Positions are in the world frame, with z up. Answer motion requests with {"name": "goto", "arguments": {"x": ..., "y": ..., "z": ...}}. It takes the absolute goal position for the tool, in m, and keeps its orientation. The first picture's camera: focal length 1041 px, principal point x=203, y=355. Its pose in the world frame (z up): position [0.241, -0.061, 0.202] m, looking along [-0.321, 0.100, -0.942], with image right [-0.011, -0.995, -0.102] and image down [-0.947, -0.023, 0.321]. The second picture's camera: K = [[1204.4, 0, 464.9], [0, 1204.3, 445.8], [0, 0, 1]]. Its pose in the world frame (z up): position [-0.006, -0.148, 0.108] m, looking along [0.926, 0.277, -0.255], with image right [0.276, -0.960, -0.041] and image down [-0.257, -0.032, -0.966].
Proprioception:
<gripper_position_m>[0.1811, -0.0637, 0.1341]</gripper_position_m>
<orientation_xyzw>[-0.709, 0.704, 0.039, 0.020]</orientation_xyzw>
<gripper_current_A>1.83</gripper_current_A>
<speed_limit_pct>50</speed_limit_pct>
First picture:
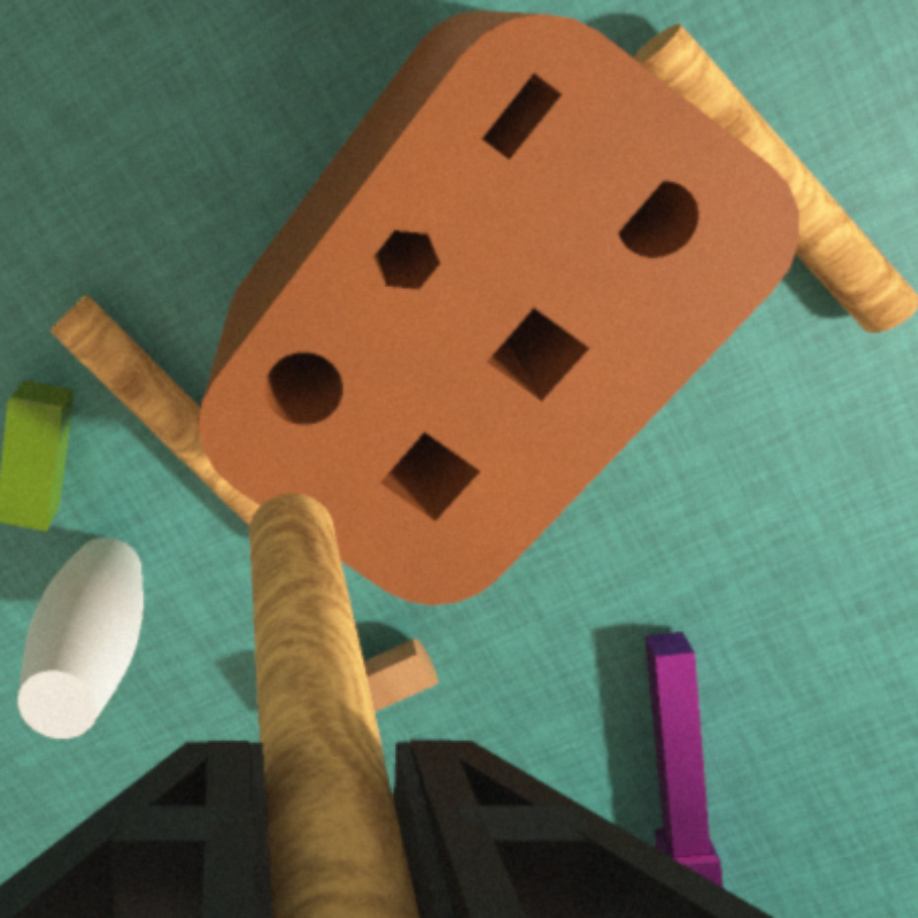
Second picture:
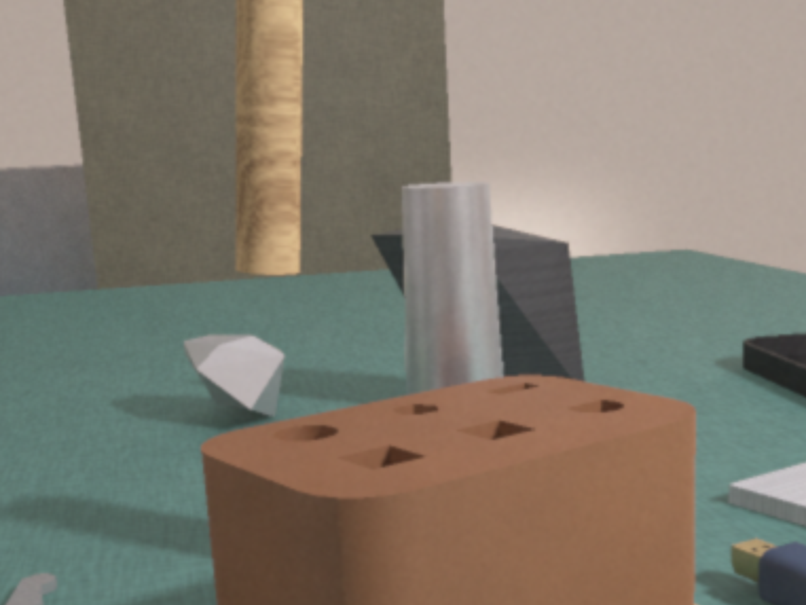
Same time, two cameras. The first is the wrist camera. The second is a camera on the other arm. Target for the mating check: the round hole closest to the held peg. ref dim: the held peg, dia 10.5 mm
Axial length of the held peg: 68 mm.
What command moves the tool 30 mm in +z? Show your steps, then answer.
Now at [0.1811, -0.0637, 0.1341]
Move by [0.0000, 0.0000, 0.0300]
x: 0.1811 + 0.0000 = 0.1811
y: -0.0637 + 0.0000 = -0.0637
z: 0.1341 + 0.0300 = 0.1641
=> {"name": "goto", "arguments": {"x": 0.1811, "y": -0.0637, "z": 0.1641}}
